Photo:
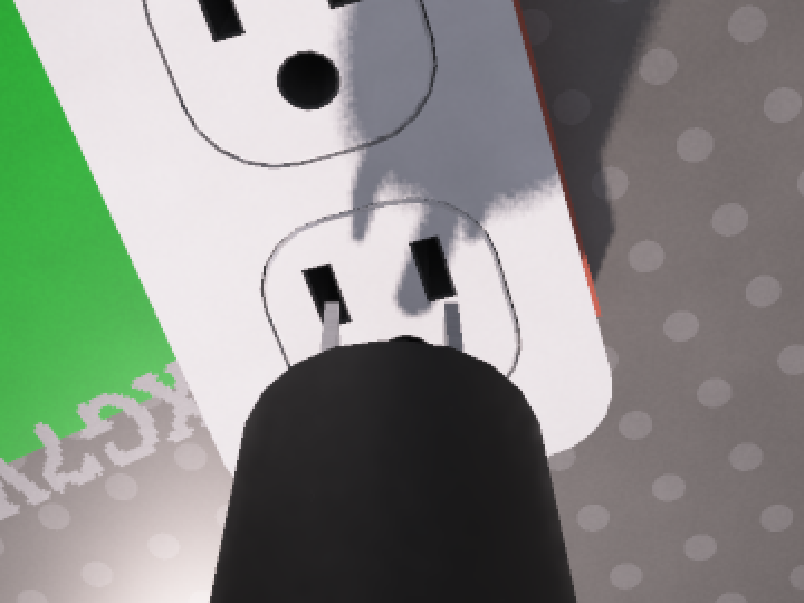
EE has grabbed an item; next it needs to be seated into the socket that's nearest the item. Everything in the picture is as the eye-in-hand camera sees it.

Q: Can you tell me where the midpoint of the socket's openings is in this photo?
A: (392, 318)
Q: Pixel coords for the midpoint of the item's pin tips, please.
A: (391, 364)
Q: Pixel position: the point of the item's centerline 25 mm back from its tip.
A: (392, 547)
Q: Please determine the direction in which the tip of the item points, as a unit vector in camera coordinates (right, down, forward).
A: [0.00, -0.35, 0.94]
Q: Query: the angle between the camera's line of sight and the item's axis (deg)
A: 37°
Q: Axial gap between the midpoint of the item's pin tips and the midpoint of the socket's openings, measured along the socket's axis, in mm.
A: 7 mm
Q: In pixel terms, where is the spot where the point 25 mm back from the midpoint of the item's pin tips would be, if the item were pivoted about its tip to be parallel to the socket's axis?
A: (390, 549)
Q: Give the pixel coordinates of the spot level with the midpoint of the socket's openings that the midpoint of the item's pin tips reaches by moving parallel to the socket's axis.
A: (391, 324)
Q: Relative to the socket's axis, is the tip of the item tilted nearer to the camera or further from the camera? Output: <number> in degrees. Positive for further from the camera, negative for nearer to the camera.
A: 1
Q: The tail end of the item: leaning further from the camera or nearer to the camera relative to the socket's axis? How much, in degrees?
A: Nearer, 1°
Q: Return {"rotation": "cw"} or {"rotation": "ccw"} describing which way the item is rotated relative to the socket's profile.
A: {"rotation": "cw"}
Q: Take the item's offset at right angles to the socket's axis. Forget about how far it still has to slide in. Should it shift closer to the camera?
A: Yes
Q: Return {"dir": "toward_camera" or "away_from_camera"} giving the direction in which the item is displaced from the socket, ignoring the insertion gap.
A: {"dir": "away_from_camera"}
